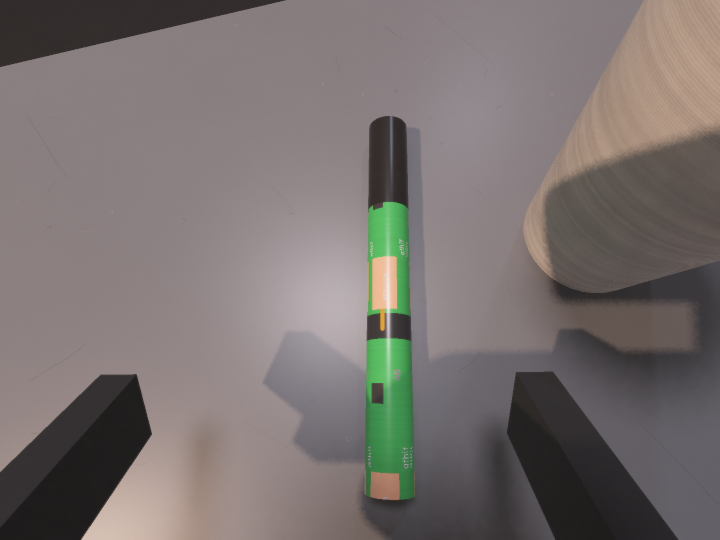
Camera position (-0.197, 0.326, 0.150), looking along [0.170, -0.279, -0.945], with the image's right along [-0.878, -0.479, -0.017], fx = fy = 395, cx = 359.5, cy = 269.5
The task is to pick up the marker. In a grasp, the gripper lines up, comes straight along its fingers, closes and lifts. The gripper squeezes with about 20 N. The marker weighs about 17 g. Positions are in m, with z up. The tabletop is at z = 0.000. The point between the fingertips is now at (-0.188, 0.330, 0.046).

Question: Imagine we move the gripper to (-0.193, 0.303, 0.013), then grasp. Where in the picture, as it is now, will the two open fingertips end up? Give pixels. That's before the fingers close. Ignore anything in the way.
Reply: (256, 340) and (519, 338)

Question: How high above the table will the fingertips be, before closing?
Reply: 0.013 m

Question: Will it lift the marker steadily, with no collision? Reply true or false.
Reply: true
